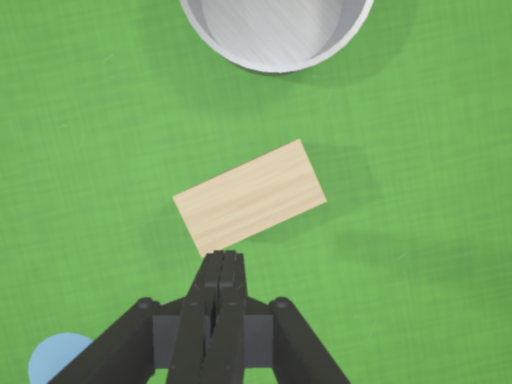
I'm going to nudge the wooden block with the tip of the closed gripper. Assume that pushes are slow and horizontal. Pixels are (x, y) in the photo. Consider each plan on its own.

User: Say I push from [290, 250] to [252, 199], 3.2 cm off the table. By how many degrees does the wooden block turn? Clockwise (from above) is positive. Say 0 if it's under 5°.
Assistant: 0

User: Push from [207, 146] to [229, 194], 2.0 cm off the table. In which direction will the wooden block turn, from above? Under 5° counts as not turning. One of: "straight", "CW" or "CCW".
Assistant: CCW

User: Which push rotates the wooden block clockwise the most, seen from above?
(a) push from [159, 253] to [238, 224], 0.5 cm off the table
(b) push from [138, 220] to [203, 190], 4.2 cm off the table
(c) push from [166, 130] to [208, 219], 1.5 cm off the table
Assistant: (b)

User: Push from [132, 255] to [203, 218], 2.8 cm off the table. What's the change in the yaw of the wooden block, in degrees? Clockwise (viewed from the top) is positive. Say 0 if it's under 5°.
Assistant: 0

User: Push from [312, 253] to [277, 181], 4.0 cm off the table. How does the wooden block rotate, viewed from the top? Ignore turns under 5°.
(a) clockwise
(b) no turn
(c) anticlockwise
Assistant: c

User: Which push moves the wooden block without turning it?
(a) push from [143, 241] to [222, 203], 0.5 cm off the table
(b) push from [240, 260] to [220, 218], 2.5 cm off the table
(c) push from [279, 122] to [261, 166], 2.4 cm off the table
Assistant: (a)
